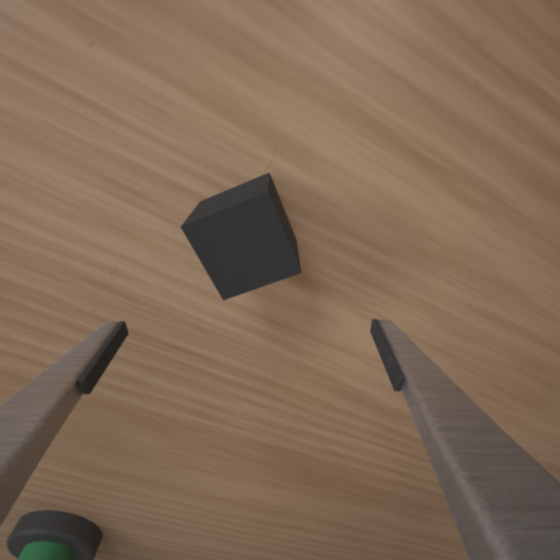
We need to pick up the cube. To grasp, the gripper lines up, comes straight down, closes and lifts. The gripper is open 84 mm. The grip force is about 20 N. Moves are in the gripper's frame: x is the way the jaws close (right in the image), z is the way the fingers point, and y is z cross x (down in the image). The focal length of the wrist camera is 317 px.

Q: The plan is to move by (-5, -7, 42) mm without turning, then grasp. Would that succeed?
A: No.
